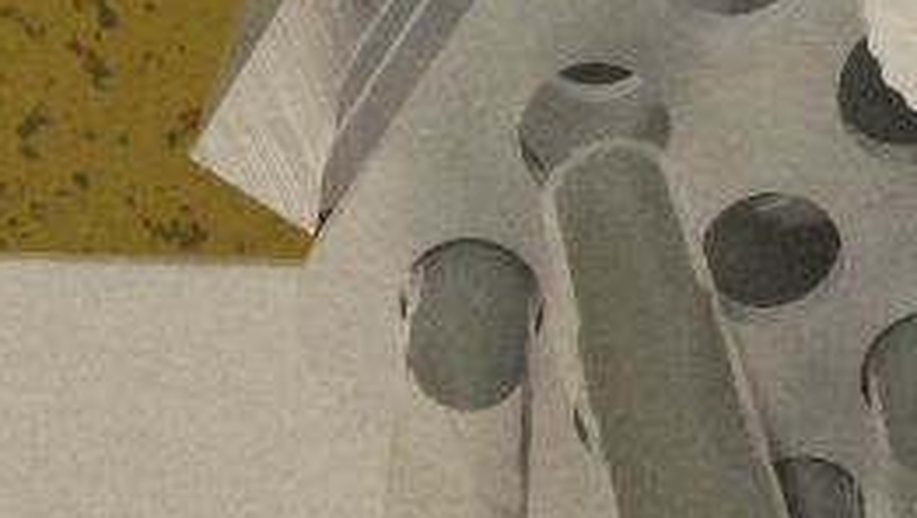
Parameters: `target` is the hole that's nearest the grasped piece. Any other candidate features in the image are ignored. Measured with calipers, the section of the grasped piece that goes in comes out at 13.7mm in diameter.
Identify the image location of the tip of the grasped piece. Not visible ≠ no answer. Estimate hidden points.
(612,199)
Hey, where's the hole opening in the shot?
(595,139)
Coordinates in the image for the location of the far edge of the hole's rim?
(596,211)
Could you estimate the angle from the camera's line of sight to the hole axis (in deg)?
24 degrees
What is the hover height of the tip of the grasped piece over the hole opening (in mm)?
11 mm
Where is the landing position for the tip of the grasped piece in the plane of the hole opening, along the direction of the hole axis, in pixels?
(611,147)
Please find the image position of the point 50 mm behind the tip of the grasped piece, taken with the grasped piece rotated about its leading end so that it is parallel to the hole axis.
(617,490)
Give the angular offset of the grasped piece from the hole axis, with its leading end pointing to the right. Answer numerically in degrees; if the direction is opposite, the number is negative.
-6
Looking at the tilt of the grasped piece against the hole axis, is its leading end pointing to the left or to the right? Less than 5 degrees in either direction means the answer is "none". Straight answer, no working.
Left
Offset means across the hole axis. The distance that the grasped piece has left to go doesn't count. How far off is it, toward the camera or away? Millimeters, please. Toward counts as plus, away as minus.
-1 mm
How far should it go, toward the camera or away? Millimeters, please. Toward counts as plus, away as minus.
+1 mm
